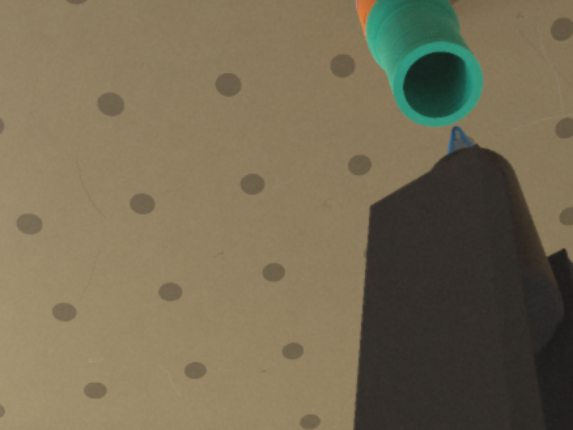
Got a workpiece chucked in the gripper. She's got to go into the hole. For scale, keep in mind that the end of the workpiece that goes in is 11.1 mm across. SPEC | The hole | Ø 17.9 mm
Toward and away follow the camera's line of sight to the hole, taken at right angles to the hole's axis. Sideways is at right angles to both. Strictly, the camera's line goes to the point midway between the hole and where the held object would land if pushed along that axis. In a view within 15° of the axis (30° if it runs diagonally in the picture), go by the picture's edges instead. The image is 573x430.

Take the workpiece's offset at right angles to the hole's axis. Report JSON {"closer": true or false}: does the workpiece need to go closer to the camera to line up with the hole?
{"closer": false}

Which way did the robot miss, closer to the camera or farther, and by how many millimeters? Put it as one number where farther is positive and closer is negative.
-3.5 mm

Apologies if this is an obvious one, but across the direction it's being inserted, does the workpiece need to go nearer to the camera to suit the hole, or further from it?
further

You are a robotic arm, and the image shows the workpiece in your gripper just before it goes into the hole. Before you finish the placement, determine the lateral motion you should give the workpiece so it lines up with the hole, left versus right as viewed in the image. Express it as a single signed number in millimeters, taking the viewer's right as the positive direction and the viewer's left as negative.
+0.7 mm

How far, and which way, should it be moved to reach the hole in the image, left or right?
0.7 mm right

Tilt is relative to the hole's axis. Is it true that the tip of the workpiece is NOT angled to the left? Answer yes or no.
yes

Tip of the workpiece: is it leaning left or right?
Right.

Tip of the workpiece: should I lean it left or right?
Left.

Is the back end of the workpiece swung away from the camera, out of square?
No
